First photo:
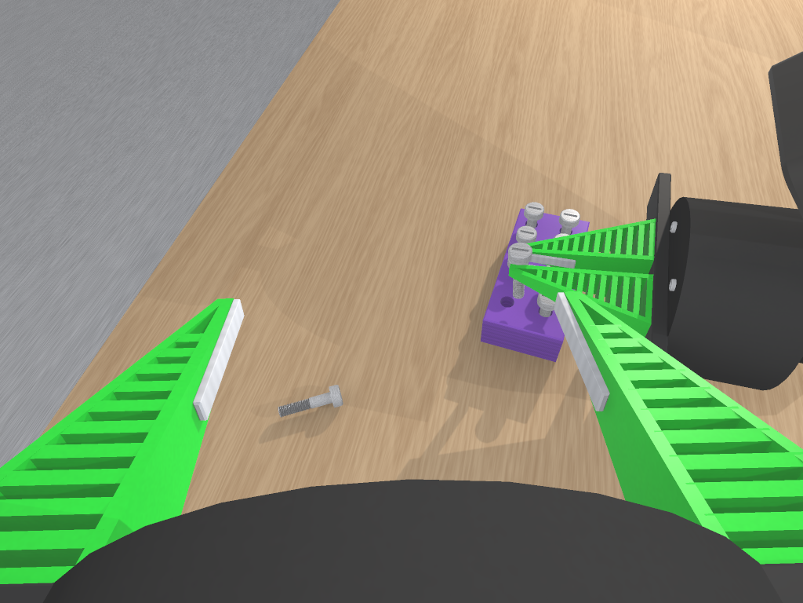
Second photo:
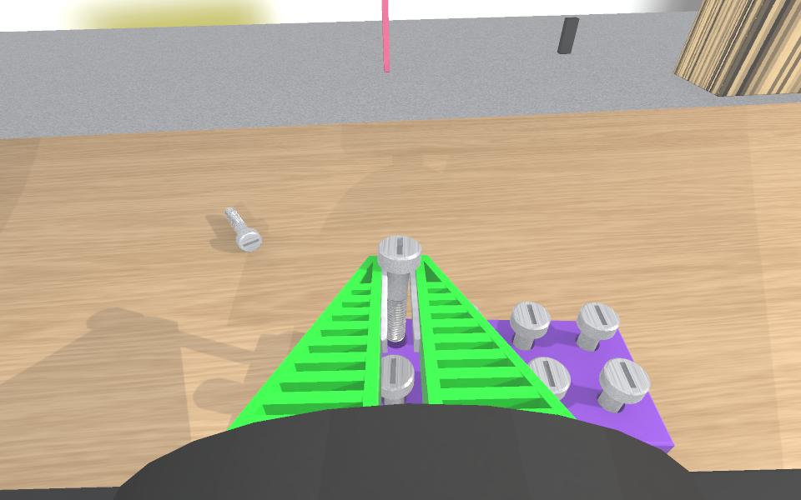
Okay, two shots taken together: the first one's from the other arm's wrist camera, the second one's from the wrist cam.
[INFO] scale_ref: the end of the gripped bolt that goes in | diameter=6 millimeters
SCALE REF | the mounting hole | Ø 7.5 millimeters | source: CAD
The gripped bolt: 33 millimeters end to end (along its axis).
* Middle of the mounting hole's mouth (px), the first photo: [507, 301]
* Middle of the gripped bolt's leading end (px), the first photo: [518, 294]
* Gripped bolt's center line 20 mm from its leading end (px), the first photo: [519, 268]
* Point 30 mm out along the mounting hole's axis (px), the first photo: [513, 266]
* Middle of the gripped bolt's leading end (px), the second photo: [395, 335]
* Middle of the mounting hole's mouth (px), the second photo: [396, 339]
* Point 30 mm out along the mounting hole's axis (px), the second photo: [394, 272]
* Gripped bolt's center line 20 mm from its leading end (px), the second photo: [397, 284]
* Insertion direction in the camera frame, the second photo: [0.01, 0.75, 0.66]
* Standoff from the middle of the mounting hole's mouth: 8.5 mm
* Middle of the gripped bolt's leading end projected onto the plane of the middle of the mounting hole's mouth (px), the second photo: [395, 351]
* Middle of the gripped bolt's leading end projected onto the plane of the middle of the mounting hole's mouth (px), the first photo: [516, 304]
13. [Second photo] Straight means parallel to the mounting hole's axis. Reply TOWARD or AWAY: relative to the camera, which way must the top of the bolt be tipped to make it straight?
TOWARD
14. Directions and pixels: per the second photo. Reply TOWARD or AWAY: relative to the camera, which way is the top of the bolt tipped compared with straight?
AWAY
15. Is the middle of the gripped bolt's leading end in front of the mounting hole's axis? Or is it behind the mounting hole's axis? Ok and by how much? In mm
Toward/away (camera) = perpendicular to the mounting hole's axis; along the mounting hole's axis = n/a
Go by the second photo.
In front, 5.0 mm
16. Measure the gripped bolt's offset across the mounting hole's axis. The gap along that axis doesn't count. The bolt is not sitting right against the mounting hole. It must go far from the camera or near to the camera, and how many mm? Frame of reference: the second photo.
Far from the camera, by 5.0 mm.
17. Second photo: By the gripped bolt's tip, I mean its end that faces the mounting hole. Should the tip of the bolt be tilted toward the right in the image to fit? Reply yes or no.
yes
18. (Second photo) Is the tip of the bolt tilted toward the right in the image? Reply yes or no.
no
